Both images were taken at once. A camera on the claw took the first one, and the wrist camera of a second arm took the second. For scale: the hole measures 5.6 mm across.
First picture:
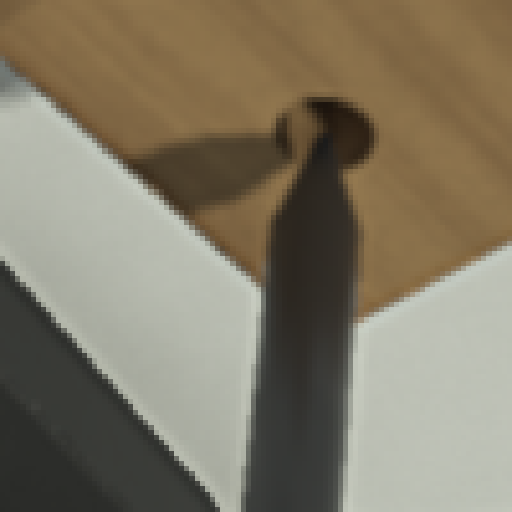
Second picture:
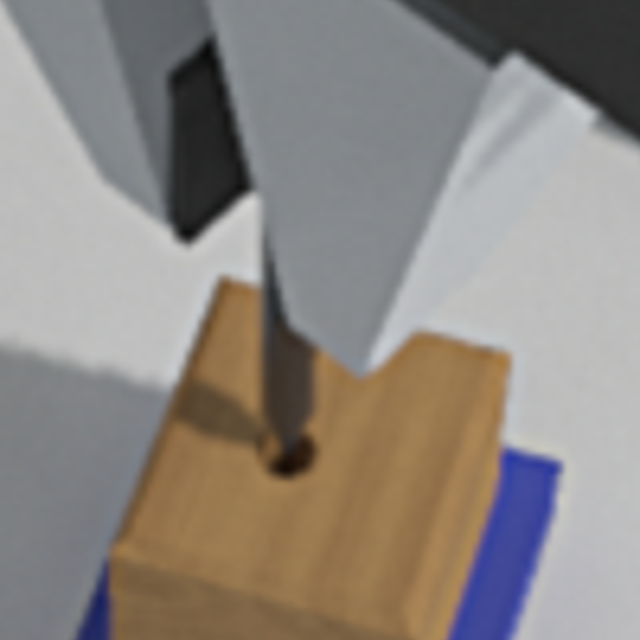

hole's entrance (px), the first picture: [325, 135]
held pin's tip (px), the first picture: [323, 137]
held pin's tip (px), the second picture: [286, 450]
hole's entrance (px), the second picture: [286, 452]
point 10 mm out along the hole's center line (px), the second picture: [288, 391]
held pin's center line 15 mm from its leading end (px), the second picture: [288, 357]
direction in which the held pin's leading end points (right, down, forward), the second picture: [0.03, 0.54, 0.84]
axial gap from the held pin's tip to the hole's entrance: 0.1 mm
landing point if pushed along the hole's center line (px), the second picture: [286, 451]
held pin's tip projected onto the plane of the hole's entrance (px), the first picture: [323, 135]
